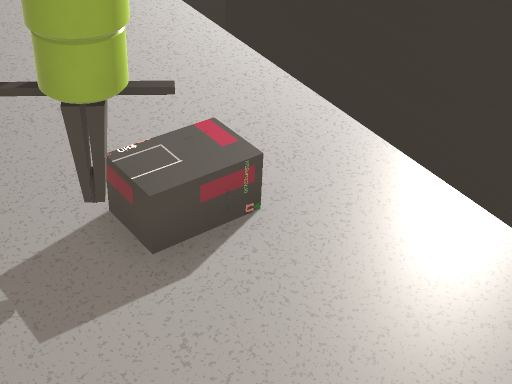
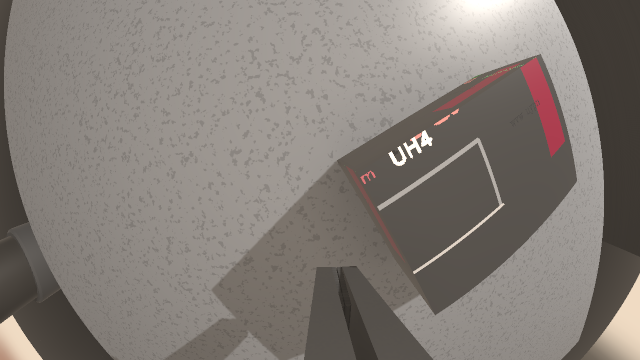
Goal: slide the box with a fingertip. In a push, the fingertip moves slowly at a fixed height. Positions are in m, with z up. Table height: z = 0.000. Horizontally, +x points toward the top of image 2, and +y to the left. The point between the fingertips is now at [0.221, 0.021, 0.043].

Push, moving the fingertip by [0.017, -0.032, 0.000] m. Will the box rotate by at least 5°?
No.
